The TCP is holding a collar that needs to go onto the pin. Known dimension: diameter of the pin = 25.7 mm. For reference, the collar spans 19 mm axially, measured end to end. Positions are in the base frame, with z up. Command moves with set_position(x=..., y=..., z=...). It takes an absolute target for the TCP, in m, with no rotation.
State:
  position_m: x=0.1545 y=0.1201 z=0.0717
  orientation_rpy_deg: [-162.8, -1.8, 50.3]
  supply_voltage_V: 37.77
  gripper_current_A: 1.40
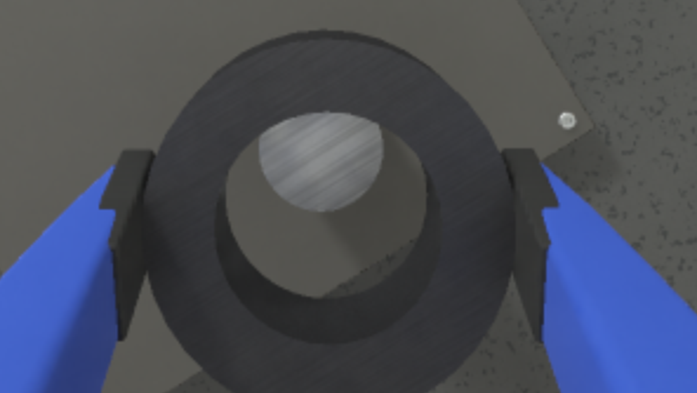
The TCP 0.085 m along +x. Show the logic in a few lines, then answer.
Now at x=0.1545 y=0.1201 z=0.0717
Move by x=0.0850 y=0.0000 z=0.0000
x: 0.1545 + 0.0850 = 0.2395
y: 0.1201 + 0.0000 = 0.1201
z: 0.0717 + 0.0000 = 0.0717
So: set_position(x=0.2395, y=0.1201, z=0.0717)

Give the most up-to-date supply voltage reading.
37.77 V
